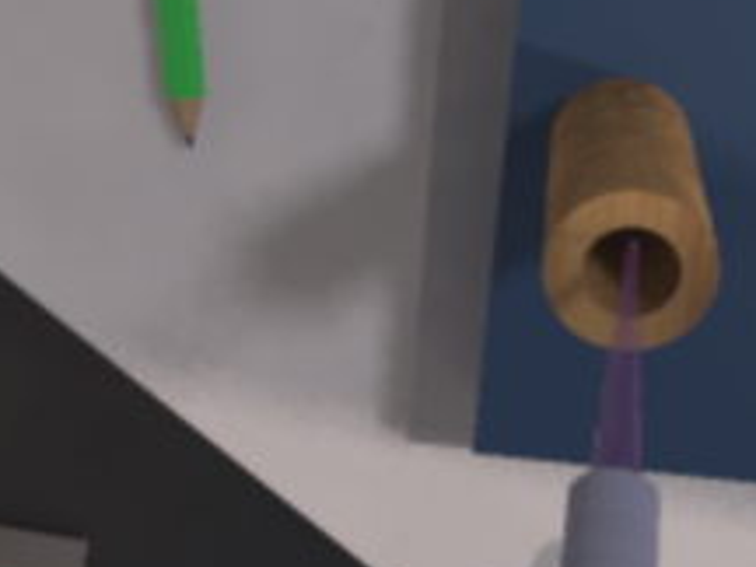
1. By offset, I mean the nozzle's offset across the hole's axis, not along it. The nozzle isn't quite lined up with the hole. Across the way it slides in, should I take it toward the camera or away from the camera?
away
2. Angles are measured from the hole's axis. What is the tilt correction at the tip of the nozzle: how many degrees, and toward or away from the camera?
20° away from the camera
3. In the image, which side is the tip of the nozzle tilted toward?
Right
